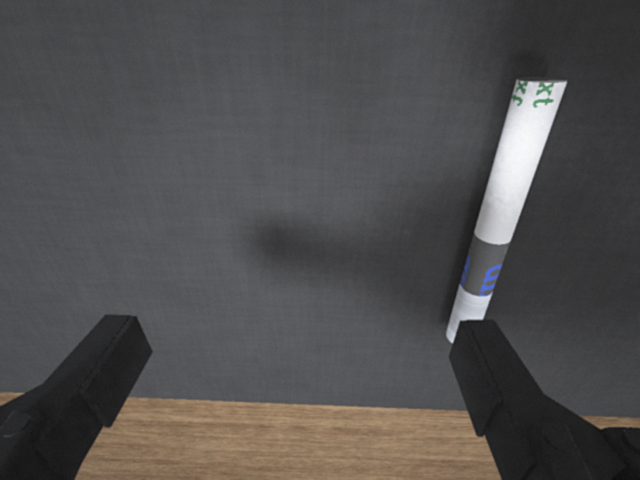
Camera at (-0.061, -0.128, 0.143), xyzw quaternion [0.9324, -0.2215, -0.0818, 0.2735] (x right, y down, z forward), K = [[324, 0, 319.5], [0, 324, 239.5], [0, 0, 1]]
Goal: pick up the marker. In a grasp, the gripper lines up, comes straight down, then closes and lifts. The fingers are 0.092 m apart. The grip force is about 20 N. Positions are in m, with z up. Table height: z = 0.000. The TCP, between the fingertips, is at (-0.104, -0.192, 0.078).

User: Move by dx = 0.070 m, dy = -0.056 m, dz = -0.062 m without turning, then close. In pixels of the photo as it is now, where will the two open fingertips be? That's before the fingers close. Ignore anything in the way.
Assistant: (396, 262) and (591, 263)

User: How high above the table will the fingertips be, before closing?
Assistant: 0.016 m

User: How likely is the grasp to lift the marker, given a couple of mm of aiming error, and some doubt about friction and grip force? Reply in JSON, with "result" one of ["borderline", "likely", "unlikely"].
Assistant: {"result": "unlikely"}
